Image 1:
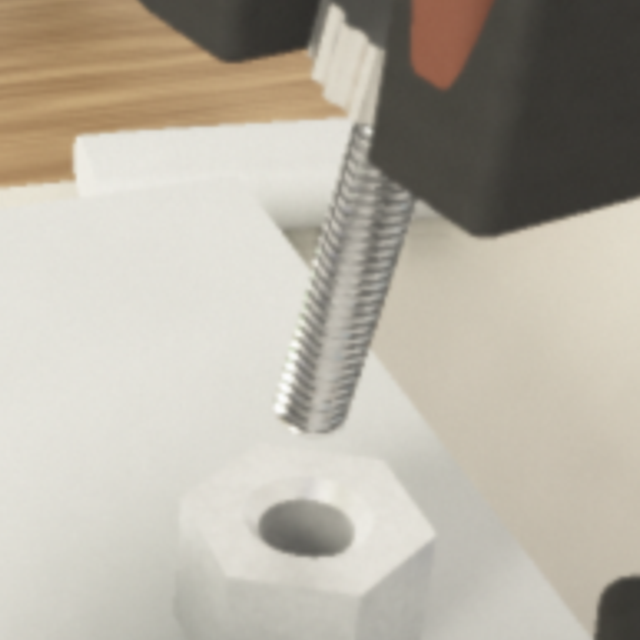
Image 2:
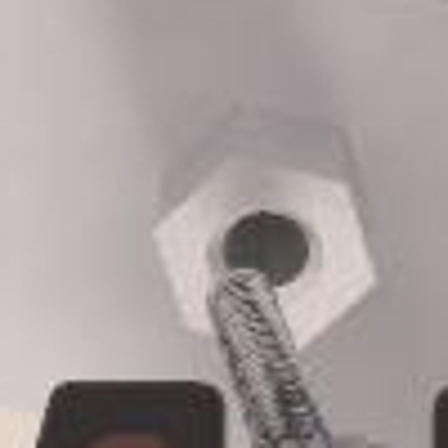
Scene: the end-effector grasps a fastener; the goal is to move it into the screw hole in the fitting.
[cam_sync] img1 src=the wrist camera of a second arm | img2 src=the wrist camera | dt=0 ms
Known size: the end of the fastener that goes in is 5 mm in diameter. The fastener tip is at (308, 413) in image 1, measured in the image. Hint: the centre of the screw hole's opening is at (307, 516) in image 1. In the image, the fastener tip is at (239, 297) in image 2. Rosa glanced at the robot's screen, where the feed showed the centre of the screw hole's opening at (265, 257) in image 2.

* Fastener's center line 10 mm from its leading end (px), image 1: (343, 300)
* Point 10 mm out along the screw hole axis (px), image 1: (320, 390)
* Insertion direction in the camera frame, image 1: [-0.05, 0.80, 0.60]
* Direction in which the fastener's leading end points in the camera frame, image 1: [-0.17, 0.67, 0.72]
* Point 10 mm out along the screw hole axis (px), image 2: (260, 324)
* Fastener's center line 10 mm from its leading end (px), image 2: (265, 369)
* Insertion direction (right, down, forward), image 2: [-0.02, -0.49, 0.87]
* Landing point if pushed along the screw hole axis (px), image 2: (243, 250)
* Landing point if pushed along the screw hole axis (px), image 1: (300, 501)

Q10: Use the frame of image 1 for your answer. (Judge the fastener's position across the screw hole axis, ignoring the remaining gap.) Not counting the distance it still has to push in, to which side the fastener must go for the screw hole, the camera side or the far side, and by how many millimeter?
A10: To the camera side, 2 mm.

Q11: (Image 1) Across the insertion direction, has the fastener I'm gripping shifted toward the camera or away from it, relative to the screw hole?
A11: It has shifted away from the camera.

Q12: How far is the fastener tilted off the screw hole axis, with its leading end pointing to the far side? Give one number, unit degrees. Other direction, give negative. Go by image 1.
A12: 10

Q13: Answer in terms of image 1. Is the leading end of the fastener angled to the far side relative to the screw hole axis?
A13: Yes

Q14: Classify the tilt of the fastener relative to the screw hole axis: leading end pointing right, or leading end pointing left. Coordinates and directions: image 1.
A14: Left

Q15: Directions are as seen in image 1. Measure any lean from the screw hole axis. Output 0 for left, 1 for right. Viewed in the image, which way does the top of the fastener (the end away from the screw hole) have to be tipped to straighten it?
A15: 0

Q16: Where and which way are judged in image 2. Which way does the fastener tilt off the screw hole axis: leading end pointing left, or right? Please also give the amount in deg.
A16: 13 deg left

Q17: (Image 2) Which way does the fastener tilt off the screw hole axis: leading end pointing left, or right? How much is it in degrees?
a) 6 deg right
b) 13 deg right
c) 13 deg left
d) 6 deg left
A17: c
